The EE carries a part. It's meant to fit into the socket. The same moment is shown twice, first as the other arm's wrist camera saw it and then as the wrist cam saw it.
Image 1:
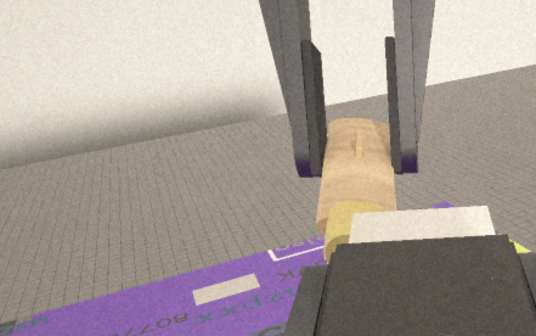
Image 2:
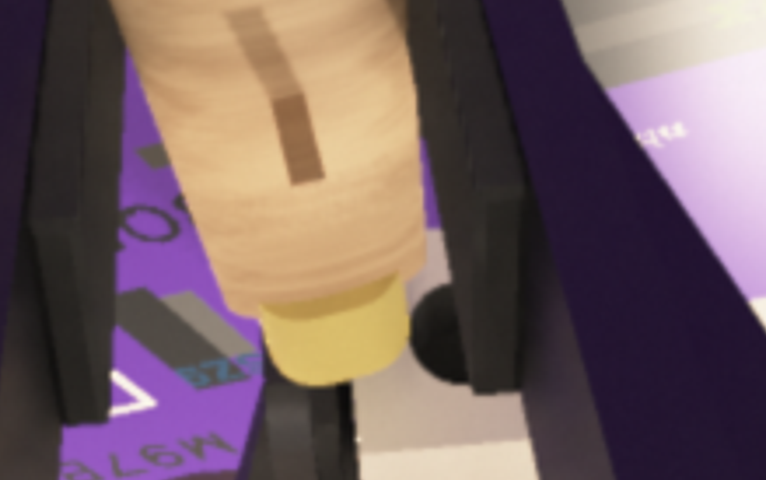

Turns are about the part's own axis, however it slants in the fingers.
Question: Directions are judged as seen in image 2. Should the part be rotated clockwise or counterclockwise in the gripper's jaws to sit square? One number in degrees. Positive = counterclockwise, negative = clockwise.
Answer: -8

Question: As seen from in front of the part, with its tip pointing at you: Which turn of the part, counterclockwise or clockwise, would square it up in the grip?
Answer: counterclockwise
